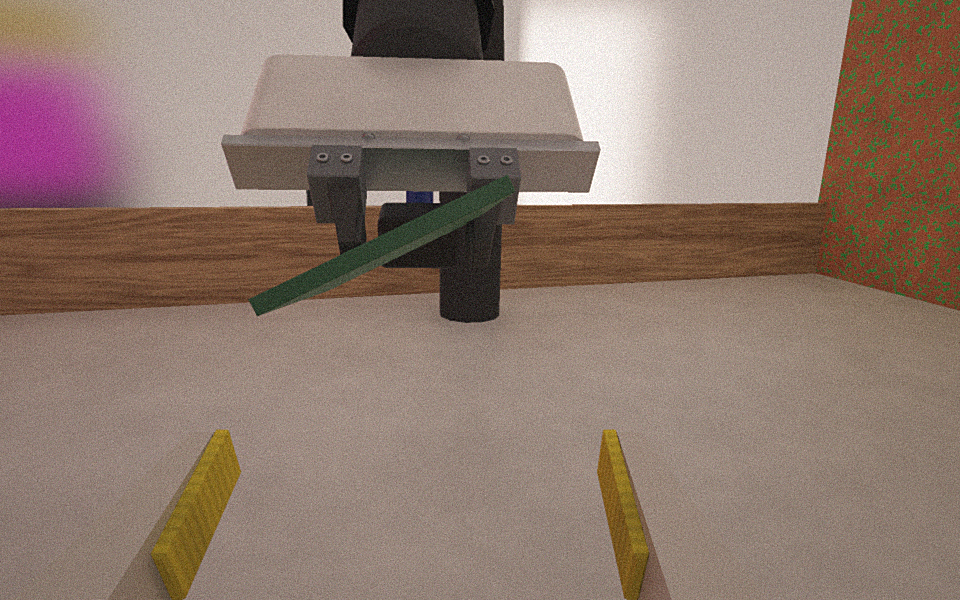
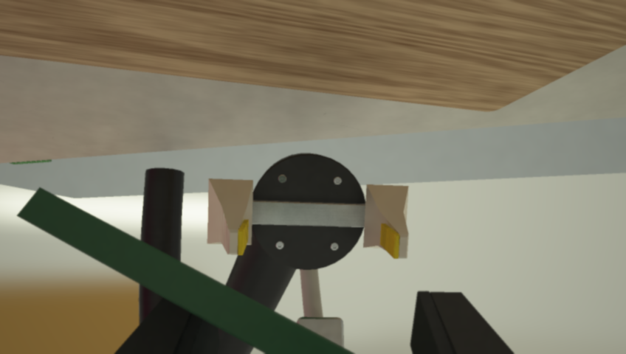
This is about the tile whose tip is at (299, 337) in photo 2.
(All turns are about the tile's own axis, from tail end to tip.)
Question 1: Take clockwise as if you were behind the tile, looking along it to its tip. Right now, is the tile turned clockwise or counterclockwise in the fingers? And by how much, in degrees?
clockwise, 26°

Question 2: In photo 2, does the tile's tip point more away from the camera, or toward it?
away

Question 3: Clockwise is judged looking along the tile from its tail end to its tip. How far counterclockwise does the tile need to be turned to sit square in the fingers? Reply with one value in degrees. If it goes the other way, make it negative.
26
